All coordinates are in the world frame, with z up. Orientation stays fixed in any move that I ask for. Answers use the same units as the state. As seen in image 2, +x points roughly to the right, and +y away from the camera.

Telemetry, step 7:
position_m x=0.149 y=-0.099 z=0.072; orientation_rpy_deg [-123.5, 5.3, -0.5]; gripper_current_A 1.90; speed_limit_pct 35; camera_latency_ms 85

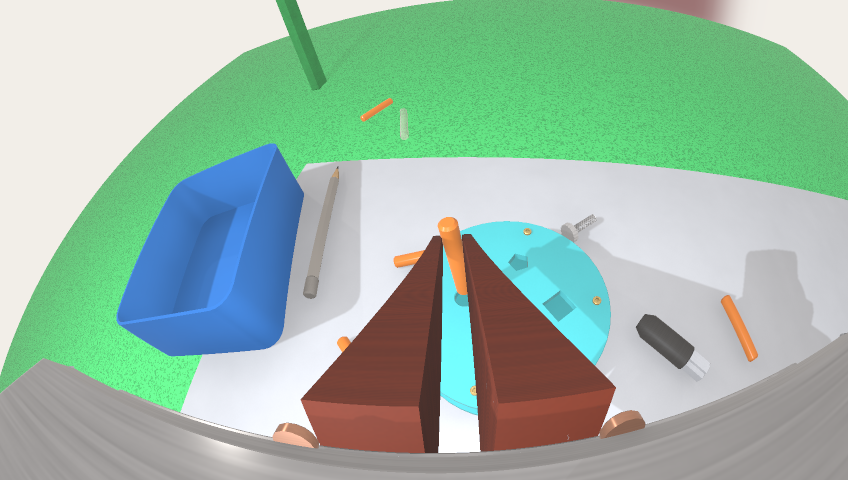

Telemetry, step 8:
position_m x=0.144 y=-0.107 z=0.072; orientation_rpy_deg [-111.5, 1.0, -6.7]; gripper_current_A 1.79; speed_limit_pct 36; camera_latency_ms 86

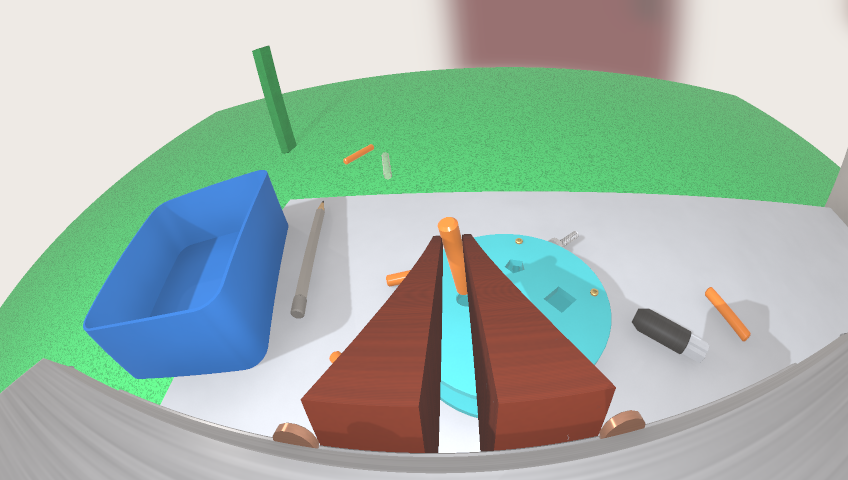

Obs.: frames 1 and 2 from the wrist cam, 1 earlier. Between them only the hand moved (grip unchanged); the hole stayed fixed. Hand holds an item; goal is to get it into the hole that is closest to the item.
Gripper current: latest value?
1.79 A
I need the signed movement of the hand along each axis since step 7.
x=-0.005 y=-0.008 z=0.000
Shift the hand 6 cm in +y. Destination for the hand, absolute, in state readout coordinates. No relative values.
x=0.144 y=-0.047 z=0.072
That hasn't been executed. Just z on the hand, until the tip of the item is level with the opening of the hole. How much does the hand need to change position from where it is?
x=0.000 y=0.000 z=-0.009
